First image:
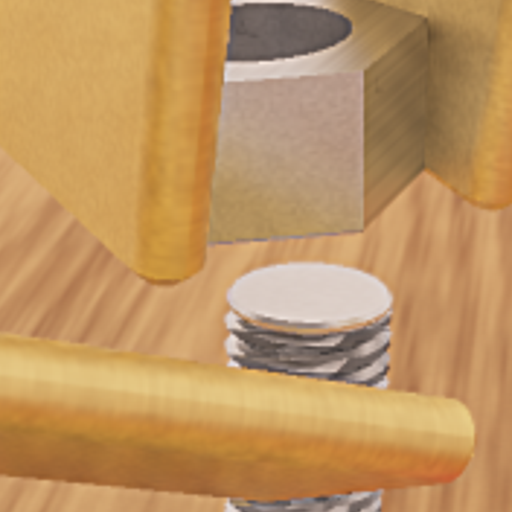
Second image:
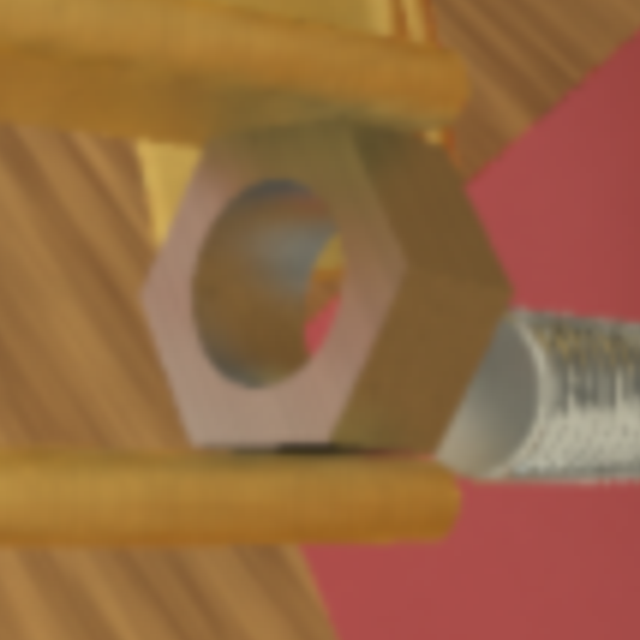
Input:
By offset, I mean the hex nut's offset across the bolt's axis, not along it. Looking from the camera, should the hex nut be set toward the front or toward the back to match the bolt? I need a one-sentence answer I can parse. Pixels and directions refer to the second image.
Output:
It should be set toward the front.

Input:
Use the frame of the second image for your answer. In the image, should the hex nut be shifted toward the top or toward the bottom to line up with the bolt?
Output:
Toward the bottom

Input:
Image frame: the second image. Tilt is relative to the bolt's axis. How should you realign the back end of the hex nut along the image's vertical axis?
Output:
Tilt it down

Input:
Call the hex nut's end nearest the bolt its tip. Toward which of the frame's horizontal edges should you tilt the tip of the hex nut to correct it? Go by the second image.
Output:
Toward the top edge

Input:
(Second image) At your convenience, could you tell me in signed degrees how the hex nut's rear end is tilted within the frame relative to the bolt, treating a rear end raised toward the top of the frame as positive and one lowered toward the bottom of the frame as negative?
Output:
+4°
